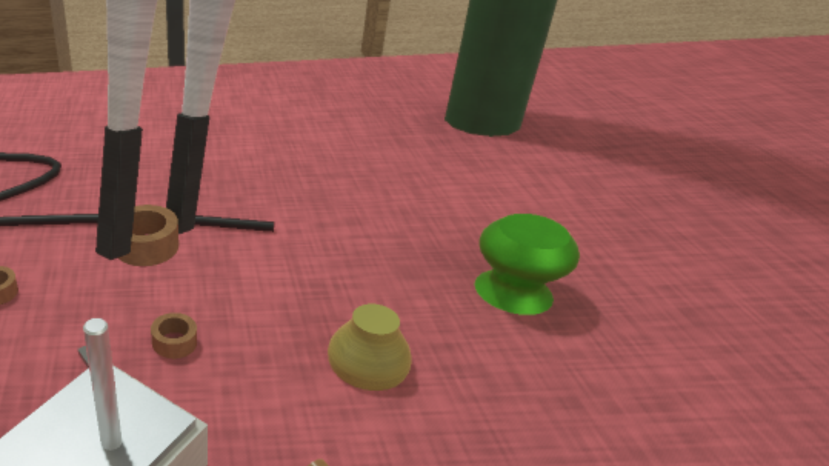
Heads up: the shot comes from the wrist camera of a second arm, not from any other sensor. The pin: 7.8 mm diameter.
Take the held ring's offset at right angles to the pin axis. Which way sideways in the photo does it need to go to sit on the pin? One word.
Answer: left

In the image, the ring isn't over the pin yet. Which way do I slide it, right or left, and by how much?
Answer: Left, 19 mm

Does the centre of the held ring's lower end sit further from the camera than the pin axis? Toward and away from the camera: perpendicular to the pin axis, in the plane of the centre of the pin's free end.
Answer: Yes

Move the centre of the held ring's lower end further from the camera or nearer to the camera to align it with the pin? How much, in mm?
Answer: Nearer, 24 mm
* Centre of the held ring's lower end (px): [146, 247]
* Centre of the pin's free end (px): [95, 325]
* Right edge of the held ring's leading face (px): [178, 243]
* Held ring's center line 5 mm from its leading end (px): [145, 234]
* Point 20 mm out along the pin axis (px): [88, 274]
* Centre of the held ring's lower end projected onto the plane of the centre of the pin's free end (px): [147, 271]
